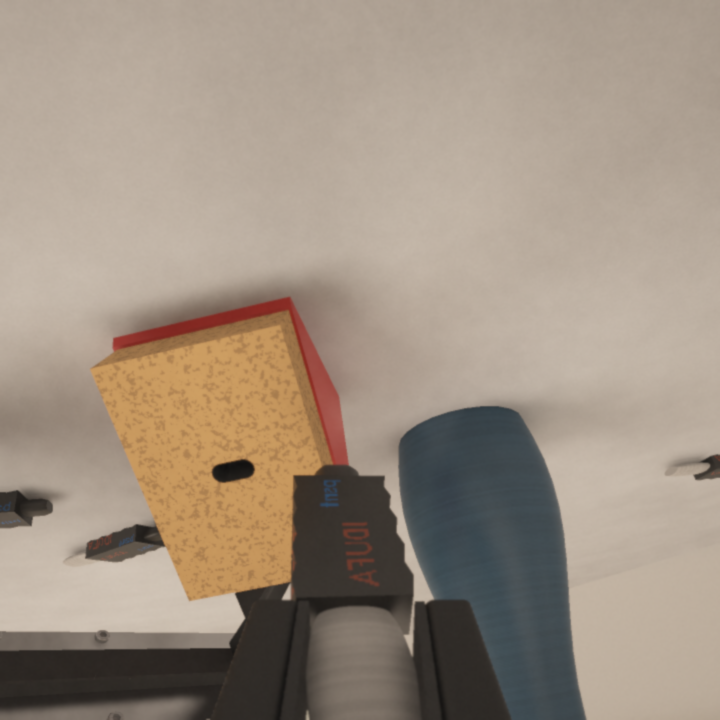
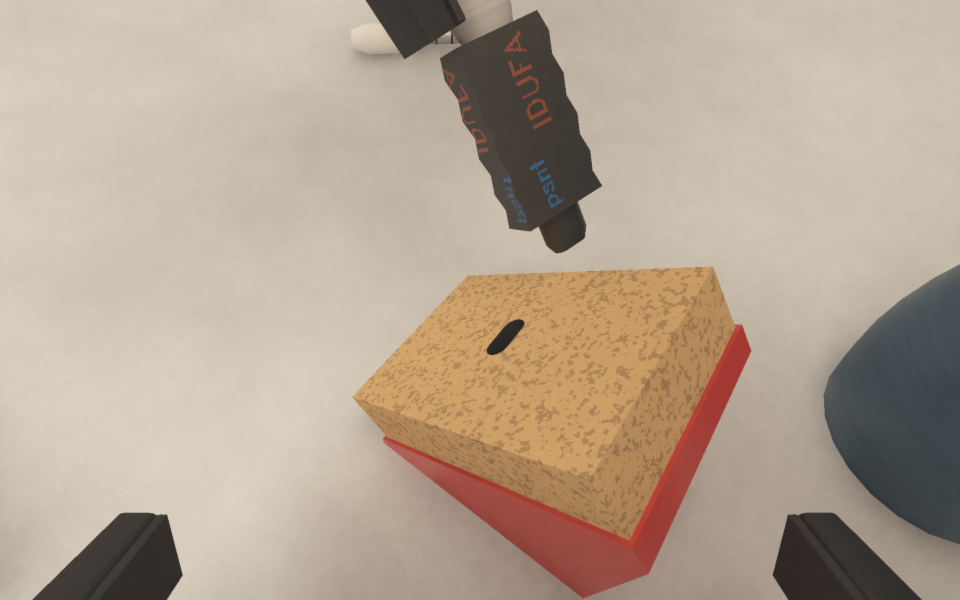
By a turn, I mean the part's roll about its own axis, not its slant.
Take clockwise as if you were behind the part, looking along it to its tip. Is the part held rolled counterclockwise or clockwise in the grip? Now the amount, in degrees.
clockwise, 3.9°
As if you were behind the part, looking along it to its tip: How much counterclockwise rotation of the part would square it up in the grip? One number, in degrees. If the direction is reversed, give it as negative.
+3.9
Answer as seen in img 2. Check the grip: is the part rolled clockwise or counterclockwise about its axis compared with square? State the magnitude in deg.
clockwise, 3.9°
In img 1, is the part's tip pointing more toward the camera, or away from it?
away
